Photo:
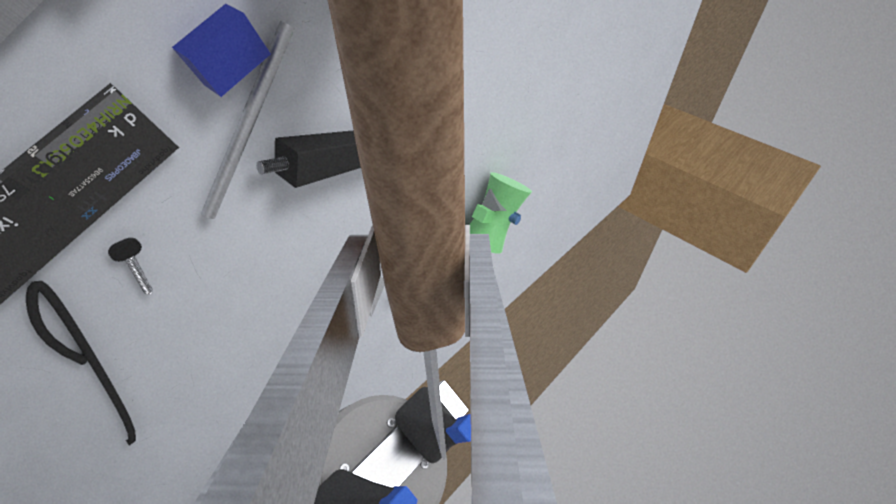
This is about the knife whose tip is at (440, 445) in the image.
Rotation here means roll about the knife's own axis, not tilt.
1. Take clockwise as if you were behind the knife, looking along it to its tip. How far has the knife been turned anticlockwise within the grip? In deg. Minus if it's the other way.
17
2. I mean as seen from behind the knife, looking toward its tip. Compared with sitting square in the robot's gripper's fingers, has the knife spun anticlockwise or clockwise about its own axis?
Anticlockwise
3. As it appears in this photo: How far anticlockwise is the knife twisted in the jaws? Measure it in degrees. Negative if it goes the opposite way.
17
